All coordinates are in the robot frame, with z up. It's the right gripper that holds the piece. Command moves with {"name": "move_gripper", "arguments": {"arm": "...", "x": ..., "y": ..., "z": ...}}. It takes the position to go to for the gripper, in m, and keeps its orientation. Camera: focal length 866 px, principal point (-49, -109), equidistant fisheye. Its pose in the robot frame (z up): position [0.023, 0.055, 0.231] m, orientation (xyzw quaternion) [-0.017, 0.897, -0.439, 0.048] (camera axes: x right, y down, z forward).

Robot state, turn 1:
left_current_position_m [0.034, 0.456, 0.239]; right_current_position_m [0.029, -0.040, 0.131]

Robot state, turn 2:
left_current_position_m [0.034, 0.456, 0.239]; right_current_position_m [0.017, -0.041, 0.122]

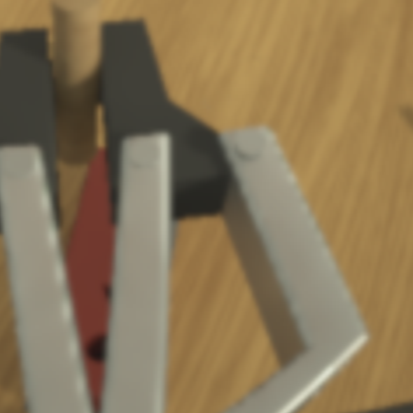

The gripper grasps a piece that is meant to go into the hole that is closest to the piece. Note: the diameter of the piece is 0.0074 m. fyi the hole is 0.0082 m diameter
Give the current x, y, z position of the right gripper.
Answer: [0.017, -0.041, 0.122]

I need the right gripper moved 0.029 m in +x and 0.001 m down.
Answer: {"name": "move_gripper", "arguments": {"arm": "right", "x": 0.046, "y": -0.041, "z": 0.121}}
